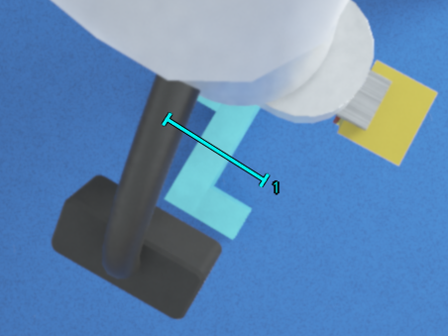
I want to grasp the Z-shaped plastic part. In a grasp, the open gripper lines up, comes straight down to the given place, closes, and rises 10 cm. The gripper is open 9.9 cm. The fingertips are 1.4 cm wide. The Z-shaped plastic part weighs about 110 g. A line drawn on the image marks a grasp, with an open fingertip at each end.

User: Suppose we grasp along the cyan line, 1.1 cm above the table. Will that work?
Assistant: Yes.
